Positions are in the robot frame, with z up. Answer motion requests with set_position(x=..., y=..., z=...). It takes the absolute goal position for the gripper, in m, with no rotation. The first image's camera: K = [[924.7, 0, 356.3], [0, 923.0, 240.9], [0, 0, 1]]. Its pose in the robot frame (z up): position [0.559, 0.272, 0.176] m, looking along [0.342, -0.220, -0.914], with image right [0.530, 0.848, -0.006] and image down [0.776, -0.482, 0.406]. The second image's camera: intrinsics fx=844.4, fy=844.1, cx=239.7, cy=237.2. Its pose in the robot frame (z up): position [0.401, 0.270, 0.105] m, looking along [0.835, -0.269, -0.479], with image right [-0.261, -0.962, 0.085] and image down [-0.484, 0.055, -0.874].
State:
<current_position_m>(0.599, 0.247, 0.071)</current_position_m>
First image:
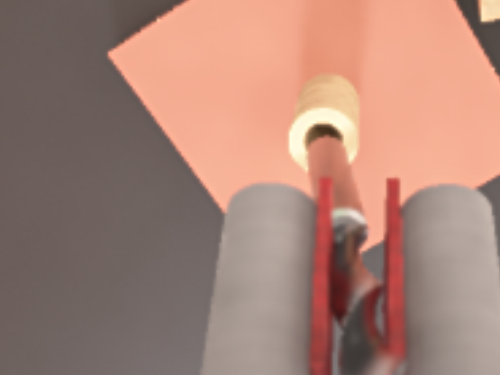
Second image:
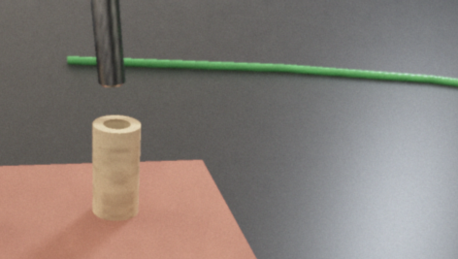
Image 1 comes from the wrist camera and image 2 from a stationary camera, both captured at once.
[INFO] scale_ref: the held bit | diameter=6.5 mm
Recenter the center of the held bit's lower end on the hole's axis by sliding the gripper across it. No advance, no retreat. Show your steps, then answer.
Now at (0.599, 0.247, 0.071)
Move by (0.001, -0.001, 0.000)
x: 0.599 + 0.001 = 0.600
y: 0.247 - 0.001 = 0.246
z: 0.071 + 0.000 = 0.071
Final answer: set_position(x=0.600, y=0.246, z=0.071)
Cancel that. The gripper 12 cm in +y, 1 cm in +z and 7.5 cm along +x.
set_position(x=0.674, y=0.367, z=0.081)
